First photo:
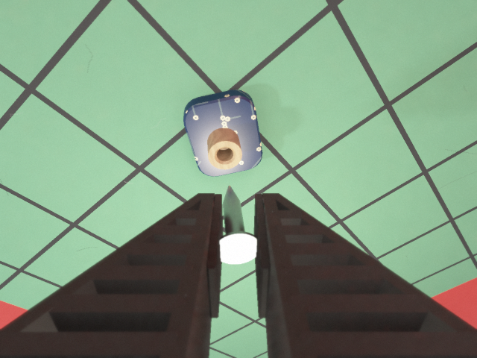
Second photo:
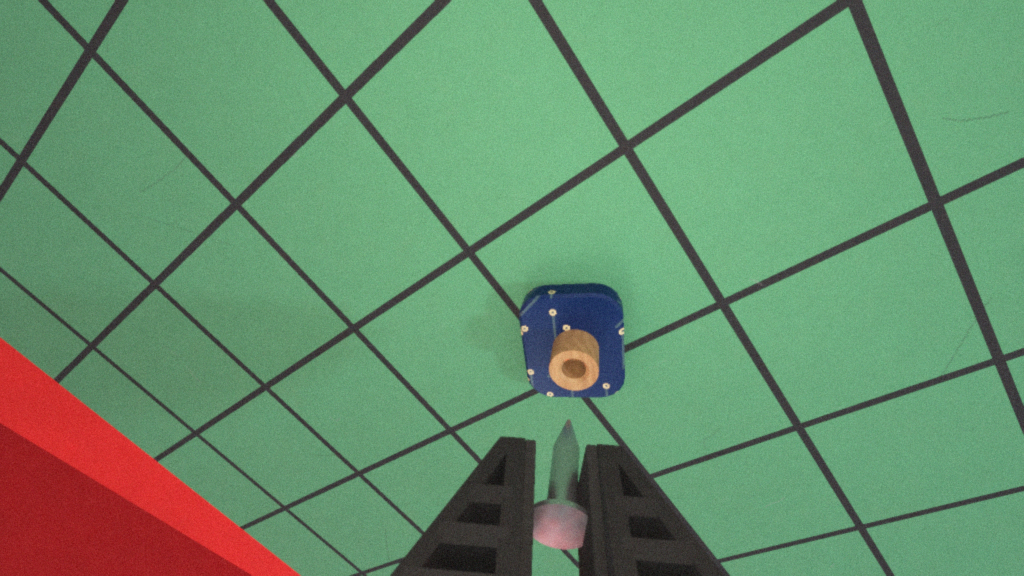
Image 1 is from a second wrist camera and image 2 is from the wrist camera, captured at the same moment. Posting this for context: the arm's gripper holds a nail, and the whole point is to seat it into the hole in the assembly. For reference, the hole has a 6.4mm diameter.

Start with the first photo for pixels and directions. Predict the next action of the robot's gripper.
It's lined up and straight, so push it straight in.

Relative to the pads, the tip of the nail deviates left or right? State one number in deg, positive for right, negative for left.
-6
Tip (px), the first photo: (229, 186)
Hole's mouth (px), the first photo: (225, 155)
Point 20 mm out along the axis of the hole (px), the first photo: (229, 189)
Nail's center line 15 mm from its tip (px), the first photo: (233, 218)
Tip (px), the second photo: (568, 420)
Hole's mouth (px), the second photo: (573, 370)
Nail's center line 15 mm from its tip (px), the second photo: (564, 474)
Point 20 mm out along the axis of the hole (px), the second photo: (568, 426)
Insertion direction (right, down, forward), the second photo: [0.17, -0.47, 0.87]
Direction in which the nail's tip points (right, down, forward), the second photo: [0.16, -0.47, 0.87]
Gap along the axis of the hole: 18.3 mm
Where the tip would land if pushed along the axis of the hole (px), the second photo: (573, 370)
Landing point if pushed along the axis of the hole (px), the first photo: (225, 155)

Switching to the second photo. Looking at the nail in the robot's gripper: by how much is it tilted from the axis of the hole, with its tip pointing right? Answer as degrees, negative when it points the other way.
0
